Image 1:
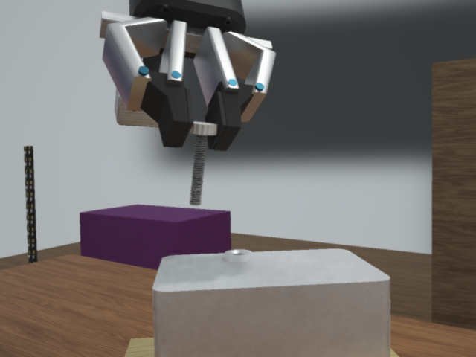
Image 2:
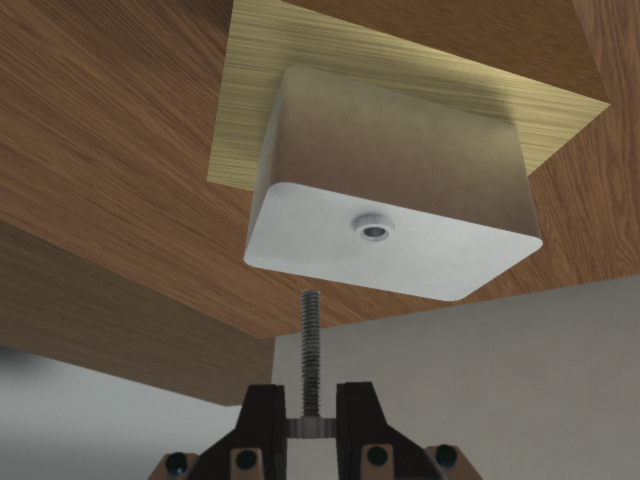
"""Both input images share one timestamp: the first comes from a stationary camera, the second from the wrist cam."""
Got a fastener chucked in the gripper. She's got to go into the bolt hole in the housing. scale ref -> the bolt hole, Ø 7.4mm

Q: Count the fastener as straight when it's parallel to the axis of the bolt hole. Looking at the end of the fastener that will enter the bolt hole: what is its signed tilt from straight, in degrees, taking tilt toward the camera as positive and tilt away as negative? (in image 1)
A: -8°

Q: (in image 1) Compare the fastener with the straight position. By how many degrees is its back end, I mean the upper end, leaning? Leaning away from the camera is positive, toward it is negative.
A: -8°

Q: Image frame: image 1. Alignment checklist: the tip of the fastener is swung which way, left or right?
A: left

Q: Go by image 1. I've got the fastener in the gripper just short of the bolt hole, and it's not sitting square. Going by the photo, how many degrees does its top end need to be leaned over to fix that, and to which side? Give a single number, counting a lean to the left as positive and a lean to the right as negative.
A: 6°

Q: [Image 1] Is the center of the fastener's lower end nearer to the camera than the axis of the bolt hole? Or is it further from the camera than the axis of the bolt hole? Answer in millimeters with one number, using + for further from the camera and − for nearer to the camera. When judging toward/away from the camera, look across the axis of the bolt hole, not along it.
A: -1

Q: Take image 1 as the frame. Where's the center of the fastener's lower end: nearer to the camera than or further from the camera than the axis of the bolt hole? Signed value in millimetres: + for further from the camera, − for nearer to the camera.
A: -1
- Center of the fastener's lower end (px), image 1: (195, 204)
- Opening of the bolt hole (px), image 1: (238, 252)
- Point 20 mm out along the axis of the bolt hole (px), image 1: (237, 212)
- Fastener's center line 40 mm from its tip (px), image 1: (202, 123)
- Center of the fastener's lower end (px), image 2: (310, 291)
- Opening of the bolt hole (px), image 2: (374, 234)
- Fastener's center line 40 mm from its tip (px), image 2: (311, 436)
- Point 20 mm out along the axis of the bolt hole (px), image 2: (374, 289)
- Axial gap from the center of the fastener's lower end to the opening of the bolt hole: 25 mm
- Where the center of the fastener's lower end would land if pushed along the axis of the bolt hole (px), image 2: (314, 221)
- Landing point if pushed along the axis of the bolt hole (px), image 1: (196, 253)

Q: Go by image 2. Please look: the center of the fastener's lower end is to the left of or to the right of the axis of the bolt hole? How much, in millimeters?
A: Left, 20 mm
